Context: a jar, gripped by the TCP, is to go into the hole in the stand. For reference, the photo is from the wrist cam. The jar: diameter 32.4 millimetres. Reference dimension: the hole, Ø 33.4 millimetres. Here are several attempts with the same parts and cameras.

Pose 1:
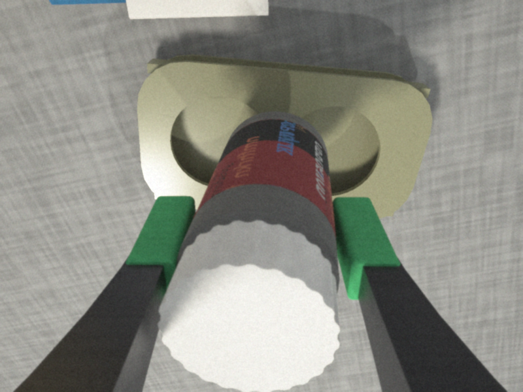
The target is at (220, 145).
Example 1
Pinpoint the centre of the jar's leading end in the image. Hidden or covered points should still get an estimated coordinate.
(276, 158)

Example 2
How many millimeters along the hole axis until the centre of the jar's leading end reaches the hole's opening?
9.3 mm

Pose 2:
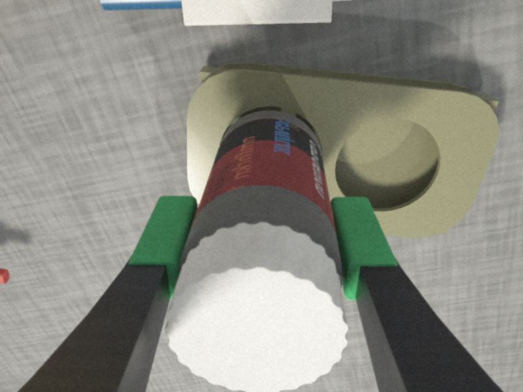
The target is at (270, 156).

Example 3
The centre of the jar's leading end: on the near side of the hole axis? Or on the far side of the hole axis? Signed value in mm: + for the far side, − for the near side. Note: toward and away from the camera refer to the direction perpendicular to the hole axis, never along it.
-0.4

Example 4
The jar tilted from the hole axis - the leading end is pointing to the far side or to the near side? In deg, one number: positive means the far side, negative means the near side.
0

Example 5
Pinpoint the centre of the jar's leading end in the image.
(269, 157)

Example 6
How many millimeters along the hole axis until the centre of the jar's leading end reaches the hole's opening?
1.6 mm

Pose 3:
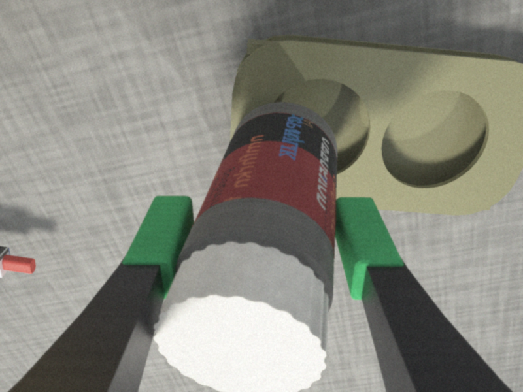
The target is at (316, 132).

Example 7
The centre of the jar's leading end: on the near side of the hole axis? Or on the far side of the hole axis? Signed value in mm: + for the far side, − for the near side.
1.7

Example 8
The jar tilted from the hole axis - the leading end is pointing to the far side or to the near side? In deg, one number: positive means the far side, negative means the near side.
-5

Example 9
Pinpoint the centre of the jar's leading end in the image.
(284, 148)

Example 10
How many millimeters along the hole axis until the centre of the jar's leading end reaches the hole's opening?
2.9 mm

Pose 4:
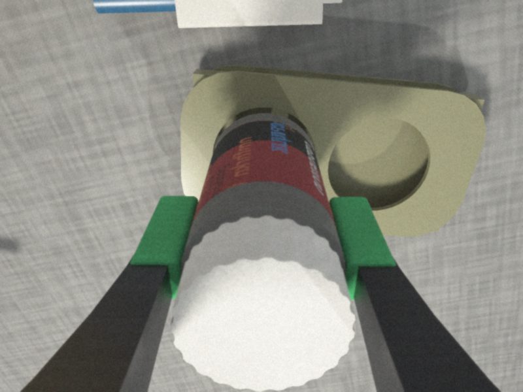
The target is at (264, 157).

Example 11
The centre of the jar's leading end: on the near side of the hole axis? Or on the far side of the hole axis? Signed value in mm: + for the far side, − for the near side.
0.0

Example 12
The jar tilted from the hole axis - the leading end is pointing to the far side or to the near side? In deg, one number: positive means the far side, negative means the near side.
0

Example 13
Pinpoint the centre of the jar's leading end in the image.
(264, 160)

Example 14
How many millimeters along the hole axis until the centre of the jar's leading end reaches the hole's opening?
2.4 mm

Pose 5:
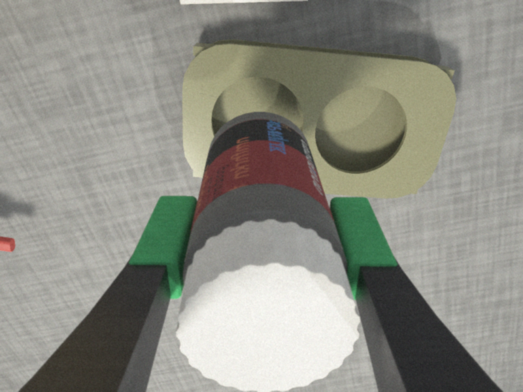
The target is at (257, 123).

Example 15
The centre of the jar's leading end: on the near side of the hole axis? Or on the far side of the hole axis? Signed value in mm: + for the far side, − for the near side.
4.0

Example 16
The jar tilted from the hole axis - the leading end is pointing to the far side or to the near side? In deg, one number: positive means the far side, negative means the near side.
-1

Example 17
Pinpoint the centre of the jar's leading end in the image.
(259, 159)

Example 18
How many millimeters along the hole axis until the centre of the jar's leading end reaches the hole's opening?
22.1 mm

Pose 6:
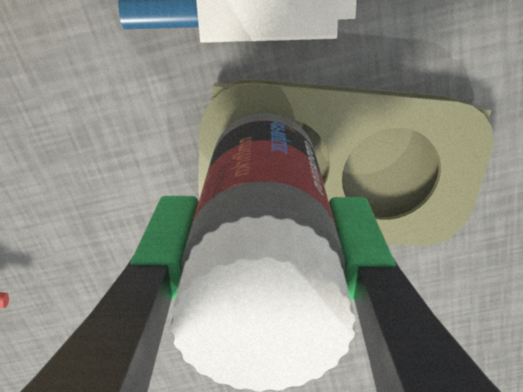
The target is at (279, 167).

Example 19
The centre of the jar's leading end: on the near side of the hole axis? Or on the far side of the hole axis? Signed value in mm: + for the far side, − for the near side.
-4.4

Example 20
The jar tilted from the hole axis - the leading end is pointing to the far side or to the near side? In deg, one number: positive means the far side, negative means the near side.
-4

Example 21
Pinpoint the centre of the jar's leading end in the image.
(264, 160)

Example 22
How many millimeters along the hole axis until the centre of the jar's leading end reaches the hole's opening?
4.3 mm

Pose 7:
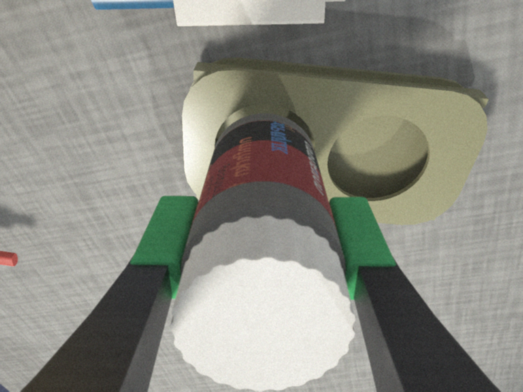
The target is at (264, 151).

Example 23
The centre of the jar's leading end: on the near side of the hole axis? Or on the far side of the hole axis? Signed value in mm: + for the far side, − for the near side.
0.0

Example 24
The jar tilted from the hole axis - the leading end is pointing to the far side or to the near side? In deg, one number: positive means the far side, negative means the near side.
9

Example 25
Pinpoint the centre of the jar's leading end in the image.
(264, 160)

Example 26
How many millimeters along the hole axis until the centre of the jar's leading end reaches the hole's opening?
5.9 mm

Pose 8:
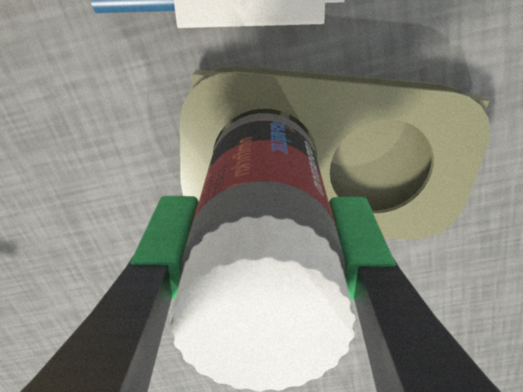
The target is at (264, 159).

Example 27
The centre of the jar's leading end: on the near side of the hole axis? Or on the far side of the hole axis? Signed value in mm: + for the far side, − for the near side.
0.3

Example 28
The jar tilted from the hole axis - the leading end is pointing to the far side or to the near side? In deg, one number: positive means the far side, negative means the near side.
0

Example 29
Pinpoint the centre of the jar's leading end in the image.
(264, 160)

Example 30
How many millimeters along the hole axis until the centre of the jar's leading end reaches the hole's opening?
0.1 mm
